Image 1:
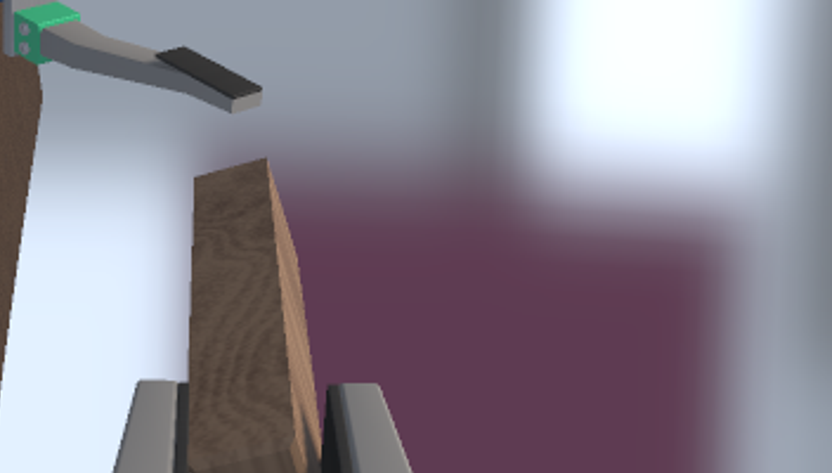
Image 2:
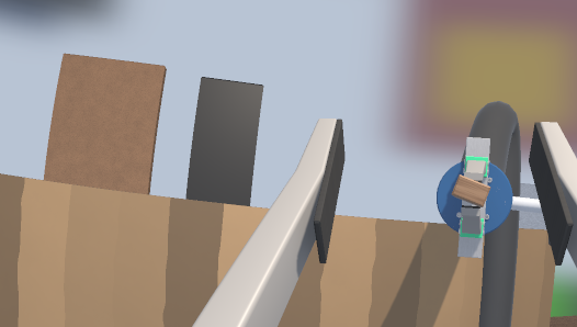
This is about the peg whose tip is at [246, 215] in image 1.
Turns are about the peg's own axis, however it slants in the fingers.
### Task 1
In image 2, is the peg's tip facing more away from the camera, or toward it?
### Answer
toward
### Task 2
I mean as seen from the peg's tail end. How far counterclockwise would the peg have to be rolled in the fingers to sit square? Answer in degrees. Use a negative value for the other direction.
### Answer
-18
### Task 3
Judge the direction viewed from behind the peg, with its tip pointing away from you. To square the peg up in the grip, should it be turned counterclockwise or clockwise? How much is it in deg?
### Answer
clockwise, 18 degrees
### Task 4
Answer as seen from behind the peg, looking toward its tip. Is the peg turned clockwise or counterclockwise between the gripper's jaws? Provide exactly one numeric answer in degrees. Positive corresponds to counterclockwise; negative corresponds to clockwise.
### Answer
+18
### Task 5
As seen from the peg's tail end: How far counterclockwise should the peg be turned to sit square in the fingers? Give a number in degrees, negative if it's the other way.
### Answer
-18
